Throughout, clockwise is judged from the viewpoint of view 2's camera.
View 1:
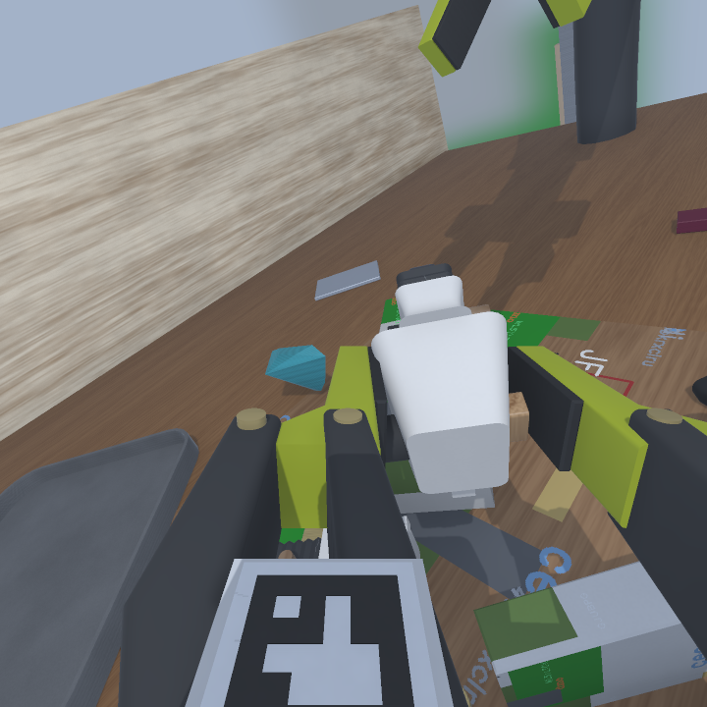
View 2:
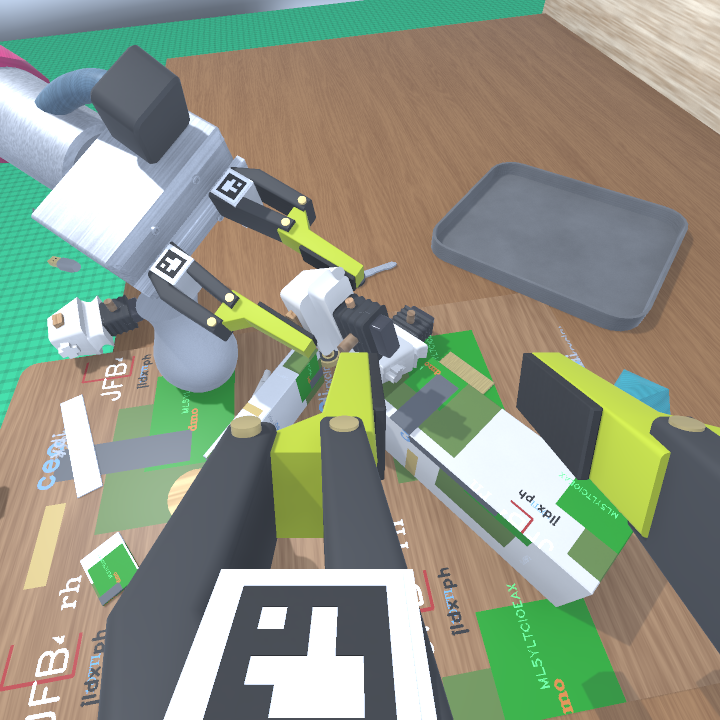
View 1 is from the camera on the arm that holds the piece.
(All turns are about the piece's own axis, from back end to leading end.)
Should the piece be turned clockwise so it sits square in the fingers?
No
